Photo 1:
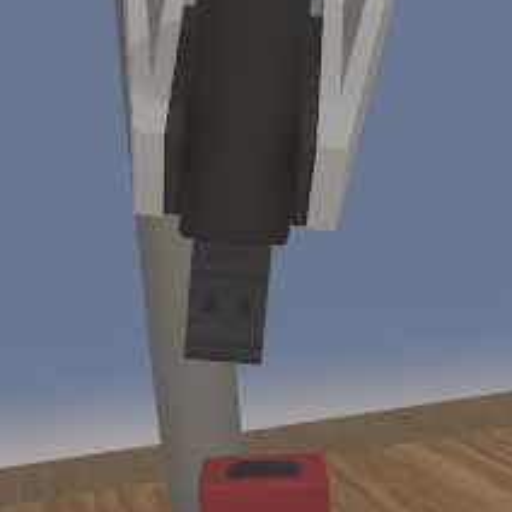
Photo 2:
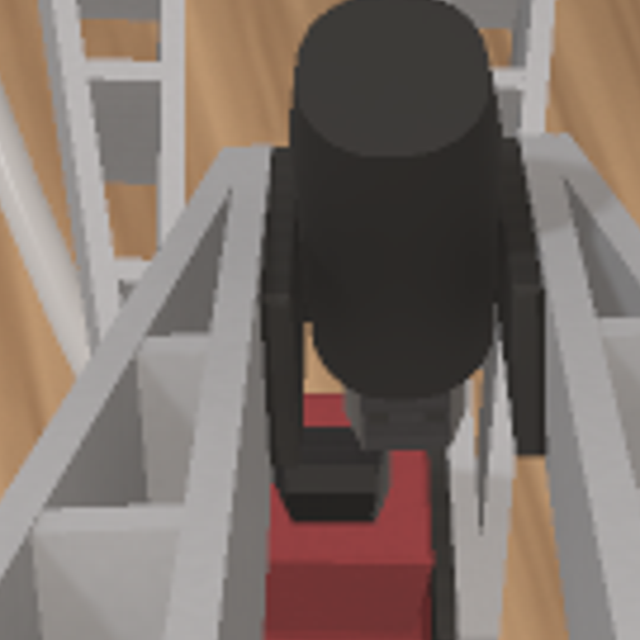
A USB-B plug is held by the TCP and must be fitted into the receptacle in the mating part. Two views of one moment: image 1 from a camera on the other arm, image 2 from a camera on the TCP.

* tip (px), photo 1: (223, 357)
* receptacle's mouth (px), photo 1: (263, 468)
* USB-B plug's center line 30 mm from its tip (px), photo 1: (248, 54)
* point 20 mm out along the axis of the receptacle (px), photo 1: (256, 280)
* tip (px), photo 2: (405, 399)
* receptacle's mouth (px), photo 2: (332, 474)
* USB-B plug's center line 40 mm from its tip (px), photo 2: (392, 84)
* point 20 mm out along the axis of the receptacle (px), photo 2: (358, 338)
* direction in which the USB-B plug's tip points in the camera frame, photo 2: [0.05, 0.47, 0.88]
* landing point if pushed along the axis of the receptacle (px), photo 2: (387, 478)
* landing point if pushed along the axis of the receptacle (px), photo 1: (227, 469)
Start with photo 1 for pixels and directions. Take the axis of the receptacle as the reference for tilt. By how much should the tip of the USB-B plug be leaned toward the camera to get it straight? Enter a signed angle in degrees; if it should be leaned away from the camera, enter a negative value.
-3°
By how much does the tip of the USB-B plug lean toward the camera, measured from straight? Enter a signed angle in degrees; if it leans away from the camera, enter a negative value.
3°
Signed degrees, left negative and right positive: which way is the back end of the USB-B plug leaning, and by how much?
+7°
